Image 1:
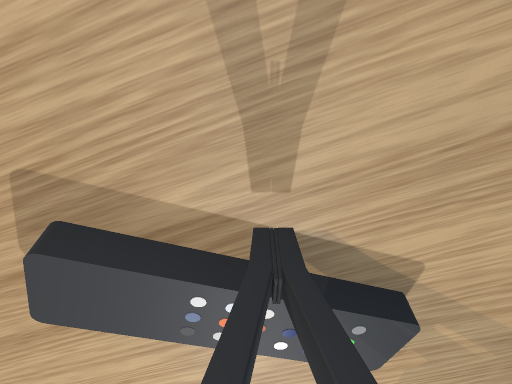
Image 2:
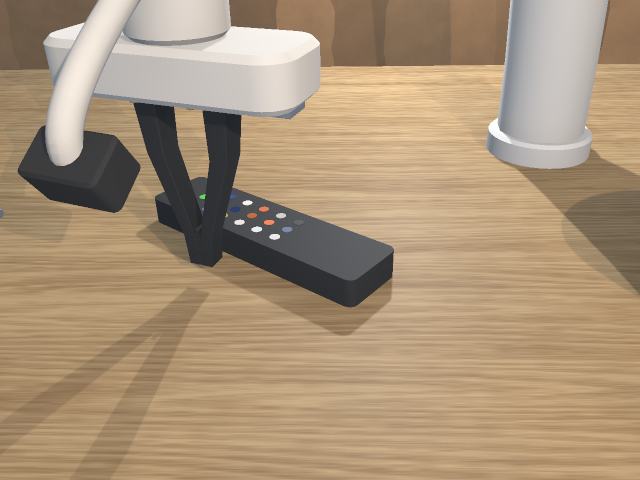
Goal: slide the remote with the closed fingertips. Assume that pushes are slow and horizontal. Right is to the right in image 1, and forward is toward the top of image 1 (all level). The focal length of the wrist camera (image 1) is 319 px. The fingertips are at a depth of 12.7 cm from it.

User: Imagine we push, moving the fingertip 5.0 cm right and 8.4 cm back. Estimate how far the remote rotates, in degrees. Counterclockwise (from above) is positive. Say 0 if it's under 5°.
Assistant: -21
